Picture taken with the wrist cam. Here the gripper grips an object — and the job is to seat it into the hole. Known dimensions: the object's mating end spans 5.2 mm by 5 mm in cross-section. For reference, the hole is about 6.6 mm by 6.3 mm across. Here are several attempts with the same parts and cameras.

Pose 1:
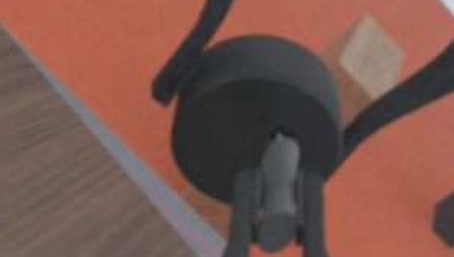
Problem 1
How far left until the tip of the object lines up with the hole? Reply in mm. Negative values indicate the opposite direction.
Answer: 0.2
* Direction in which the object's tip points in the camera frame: [-0.01, -0.56, 0.83]

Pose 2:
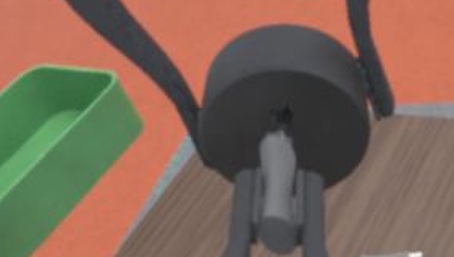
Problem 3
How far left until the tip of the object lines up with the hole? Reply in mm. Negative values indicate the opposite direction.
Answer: -1.1
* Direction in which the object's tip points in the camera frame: [-0.04, -0.61, 0.79]

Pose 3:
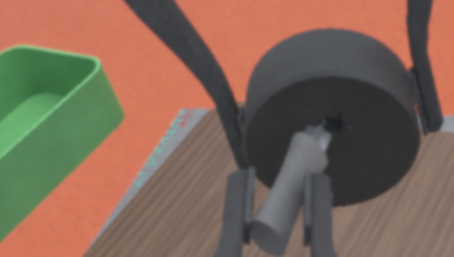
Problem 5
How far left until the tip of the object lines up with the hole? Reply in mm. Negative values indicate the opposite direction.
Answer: -3.2
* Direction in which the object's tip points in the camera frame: [0.34, -0.68, 0.65]

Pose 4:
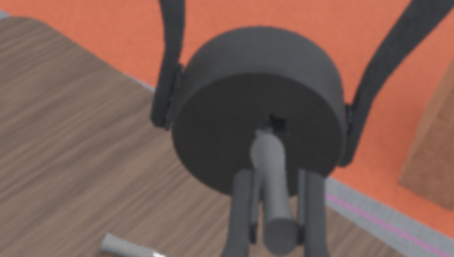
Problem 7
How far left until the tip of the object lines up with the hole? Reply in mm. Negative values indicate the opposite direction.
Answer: -2.0
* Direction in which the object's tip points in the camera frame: [-0.15, -0.63, 0.76]

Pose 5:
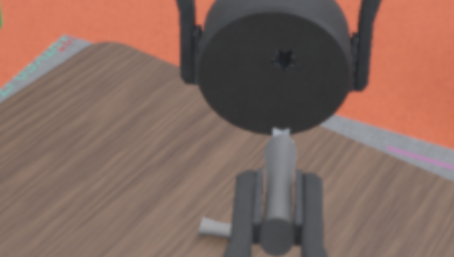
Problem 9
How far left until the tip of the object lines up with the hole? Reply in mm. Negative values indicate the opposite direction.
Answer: 0.0
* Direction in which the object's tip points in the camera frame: [-0.01, -0.63, 0.77]

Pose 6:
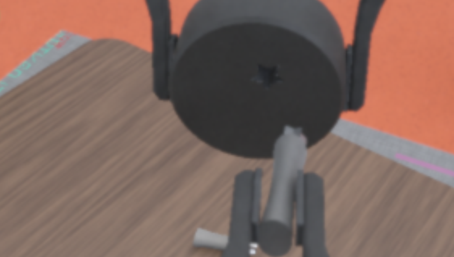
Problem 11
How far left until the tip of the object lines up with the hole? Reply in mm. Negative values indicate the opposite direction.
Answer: 6.2
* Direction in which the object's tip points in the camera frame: [0.10, -0.66, 0.74]
